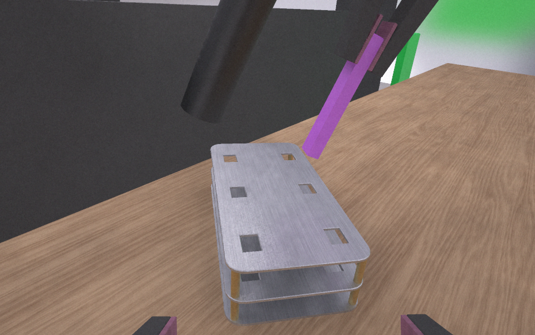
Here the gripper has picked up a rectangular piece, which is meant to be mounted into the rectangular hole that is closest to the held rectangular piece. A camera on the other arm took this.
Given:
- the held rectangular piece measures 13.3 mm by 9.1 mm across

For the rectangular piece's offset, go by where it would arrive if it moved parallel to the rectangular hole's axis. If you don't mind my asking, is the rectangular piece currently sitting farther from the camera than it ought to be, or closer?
closer
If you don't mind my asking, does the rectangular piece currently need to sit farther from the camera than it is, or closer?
farther
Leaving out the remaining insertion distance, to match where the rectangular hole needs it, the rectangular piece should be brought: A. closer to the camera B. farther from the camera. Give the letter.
B
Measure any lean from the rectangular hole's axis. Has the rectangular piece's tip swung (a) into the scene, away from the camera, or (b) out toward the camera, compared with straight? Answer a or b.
b
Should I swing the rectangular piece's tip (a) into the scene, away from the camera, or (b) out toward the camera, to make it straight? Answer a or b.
a
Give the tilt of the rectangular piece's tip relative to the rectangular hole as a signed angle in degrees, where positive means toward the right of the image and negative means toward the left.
-20°
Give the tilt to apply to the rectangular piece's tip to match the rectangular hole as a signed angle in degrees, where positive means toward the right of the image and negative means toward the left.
+20°
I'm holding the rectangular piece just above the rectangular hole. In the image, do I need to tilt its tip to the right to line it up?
Yes
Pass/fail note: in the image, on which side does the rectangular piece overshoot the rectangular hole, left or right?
Left
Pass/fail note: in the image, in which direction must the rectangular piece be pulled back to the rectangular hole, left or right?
Right
